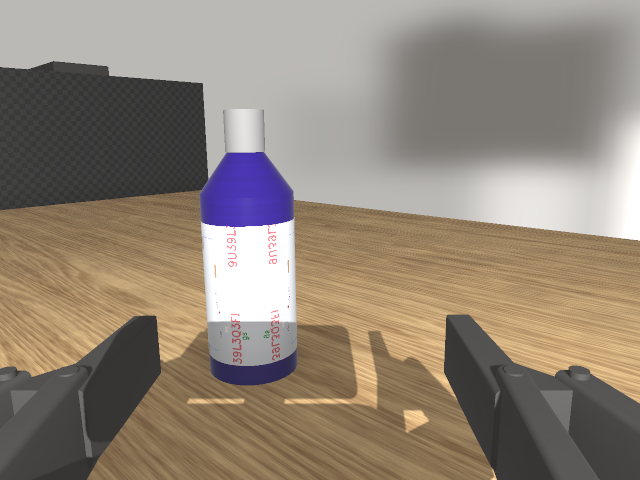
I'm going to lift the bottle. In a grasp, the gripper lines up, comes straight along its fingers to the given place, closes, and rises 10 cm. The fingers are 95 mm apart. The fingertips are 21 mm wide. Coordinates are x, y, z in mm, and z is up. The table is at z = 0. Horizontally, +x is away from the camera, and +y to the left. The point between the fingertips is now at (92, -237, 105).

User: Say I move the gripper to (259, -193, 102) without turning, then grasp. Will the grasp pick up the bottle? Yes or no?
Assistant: No
